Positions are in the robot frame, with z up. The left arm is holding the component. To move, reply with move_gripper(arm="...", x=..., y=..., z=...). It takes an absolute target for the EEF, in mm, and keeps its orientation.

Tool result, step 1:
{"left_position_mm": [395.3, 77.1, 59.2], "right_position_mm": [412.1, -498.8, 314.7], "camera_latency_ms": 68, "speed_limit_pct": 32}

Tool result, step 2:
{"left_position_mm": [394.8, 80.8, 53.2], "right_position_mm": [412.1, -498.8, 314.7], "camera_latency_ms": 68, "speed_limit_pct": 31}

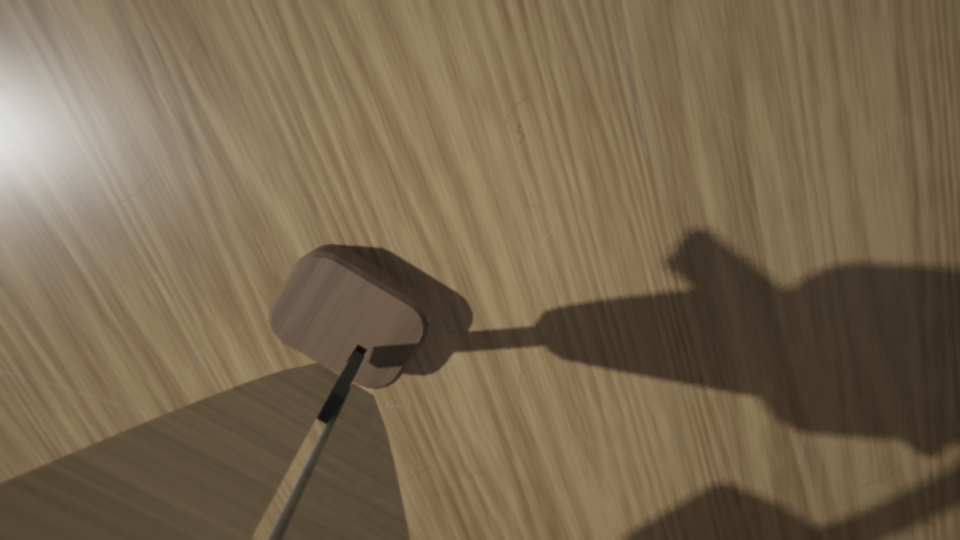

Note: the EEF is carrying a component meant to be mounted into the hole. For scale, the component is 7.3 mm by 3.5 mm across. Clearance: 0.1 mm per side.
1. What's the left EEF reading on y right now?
80.8 mm
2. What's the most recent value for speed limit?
31%
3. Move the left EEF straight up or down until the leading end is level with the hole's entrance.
move_gripper(arm="left", x=394.8, y=80.8, z=48.0)
